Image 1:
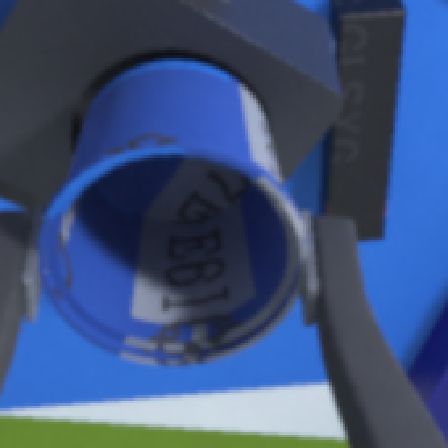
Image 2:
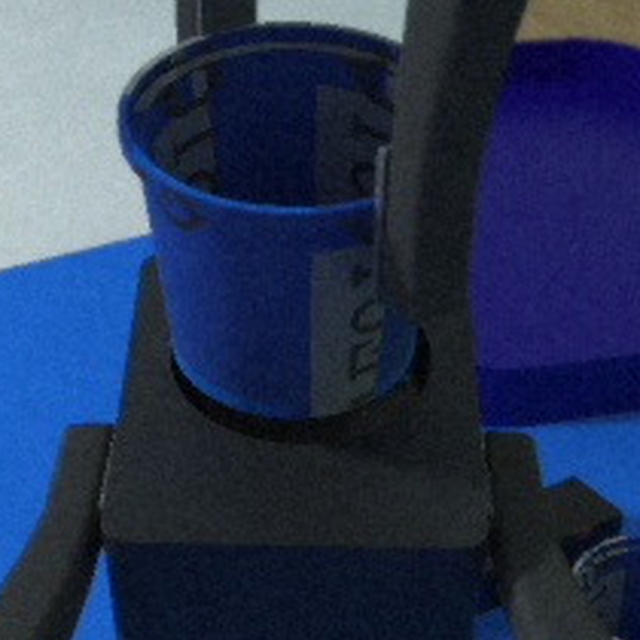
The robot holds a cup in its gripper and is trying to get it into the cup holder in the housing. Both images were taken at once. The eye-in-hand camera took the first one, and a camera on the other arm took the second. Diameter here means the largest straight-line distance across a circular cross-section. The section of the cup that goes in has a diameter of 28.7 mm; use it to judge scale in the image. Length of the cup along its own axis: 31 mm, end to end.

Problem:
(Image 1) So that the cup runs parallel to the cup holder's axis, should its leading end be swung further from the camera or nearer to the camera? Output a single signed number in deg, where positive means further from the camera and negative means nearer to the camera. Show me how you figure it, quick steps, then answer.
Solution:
If it were straight, the cup would be seen about 31° from end-on
It's seen about 31° from end-on
Its rear end leans 31 - 31 = 0°
Answer: 0
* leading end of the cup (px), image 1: (175, 145)
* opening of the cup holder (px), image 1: (171, 140)
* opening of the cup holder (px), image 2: (301, 353)
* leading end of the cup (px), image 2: (294, 335)
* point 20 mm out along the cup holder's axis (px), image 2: (303, 215)
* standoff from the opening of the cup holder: 2.5 mm
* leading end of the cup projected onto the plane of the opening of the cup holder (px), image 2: (293, 351)
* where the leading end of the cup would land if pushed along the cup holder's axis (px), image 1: (176, 137)
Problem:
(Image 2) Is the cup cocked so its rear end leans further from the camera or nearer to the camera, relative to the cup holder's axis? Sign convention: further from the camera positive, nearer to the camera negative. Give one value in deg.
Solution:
0
